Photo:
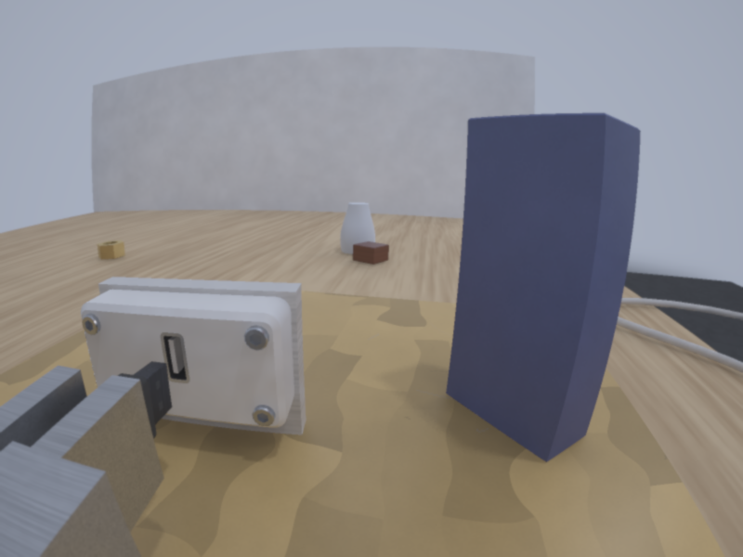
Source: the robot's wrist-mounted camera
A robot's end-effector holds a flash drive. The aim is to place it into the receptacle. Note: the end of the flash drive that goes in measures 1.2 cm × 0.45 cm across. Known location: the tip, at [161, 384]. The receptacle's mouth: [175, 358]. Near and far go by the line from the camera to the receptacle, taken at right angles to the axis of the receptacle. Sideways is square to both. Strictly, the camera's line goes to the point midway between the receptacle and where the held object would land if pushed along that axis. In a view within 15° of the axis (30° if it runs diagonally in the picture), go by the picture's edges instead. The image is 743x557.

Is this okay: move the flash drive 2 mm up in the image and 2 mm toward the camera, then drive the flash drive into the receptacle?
No. Tilt the flash drive's back end 4.2° down in the image and 4.7° away from the camera, pivoting on its tip. Then make that move, and push it straight in.
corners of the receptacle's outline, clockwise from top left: [163, 335], [180, 336], [187, 380], [170, 378]
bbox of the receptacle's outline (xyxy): [163, 335, 187, 380]
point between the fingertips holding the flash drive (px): [113, 419]
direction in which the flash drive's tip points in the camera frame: [0.01, -0.16, 0.99]
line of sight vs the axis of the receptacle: 38.2°
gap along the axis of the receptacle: 9 mm
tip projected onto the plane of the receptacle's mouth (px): [176, 368]
